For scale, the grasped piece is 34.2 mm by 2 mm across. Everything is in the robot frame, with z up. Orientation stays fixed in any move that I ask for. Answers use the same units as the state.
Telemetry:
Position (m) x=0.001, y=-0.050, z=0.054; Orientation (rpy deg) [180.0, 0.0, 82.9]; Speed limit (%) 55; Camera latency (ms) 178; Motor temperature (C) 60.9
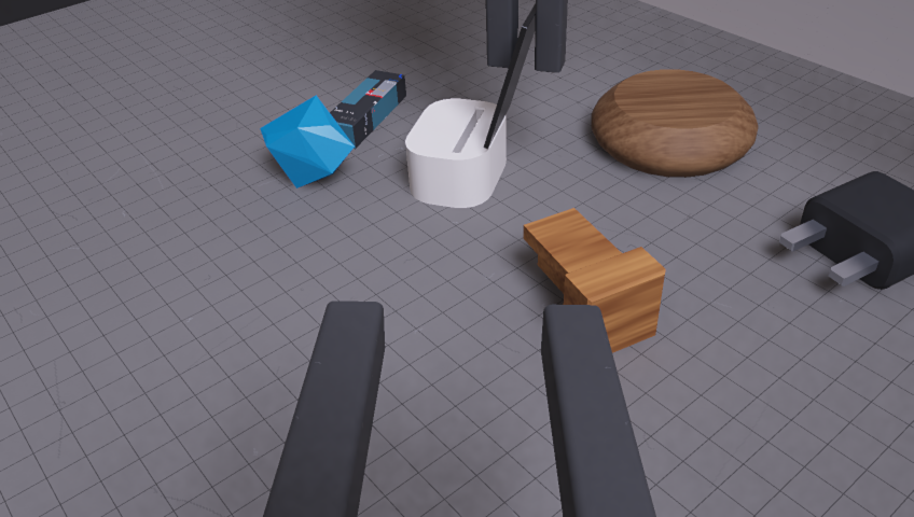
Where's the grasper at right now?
x=0.001, y=-0.050, z=0.054
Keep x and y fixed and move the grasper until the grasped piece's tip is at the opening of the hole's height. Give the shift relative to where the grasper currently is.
x=0.000, y=0.000, z=-0.002
